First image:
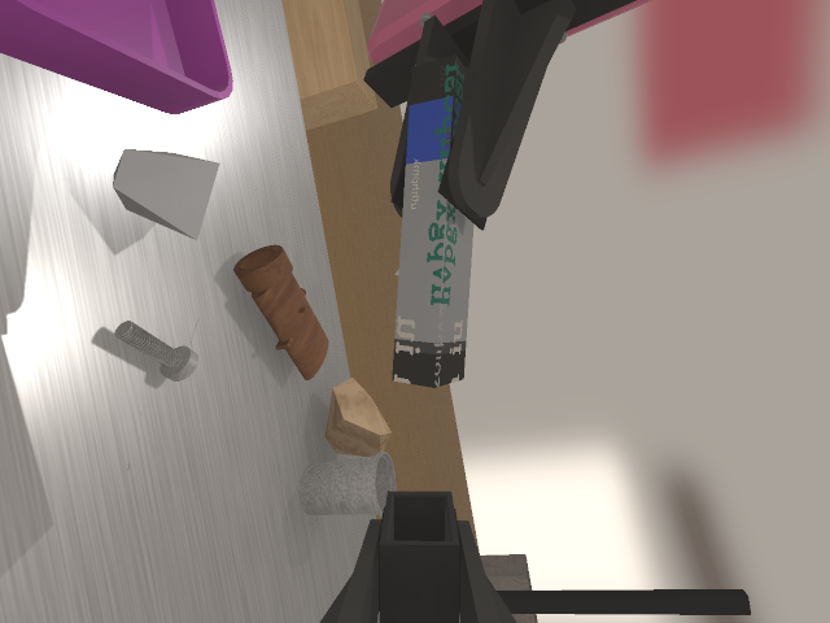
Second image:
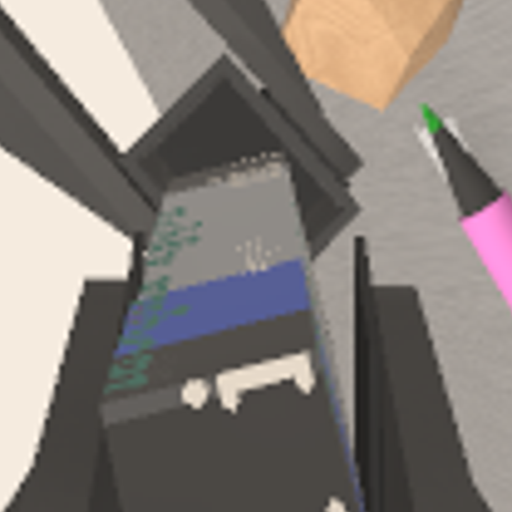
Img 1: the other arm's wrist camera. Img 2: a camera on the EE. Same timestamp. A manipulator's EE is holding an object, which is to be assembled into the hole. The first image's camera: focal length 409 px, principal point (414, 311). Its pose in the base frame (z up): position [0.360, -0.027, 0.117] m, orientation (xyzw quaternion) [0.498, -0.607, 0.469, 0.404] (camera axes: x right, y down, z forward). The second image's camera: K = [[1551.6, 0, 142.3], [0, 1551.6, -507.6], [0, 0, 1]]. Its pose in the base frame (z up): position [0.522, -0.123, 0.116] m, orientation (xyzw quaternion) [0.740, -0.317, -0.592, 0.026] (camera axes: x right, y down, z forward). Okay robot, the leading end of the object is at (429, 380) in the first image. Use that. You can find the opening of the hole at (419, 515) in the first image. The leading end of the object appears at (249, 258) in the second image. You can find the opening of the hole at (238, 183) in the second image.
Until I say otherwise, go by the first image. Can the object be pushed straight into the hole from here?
No. Swing the object's back end 3 degrees left and 4 degrees toward the camera, pivoting on its tip. Roll it 29 degrees counterclockwise, as seen from its back end. Move the object 2.6 mm left and 4.7 mm toward the camera. Then guide it straight in.
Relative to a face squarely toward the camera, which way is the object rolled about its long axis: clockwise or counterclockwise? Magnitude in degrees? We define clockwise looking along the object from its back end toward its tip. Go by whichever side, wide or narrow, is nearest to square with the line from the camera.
Clockwise, 27 degrees
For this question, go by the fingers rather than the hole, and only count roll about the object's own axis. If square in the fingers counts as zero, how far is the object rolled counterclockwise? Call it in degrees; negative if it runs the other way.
+14
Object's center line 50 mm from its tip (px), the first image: (440, 202)
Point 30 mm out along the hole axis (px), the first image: (420, 408)
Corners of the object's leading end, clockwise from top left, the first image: (391, 380), (425, 373), (463, 379), (434, 388)
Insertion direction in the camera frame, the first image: [0.00, 1.00, 0.07]
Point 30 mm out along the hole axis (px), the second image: (237, 200)
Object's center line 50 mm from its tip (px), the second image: (250, 389)
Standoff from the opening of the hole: 36.6 mm
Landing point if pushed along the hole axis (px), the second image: (249, 228)
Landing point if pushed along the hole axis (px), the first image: (428, 505)
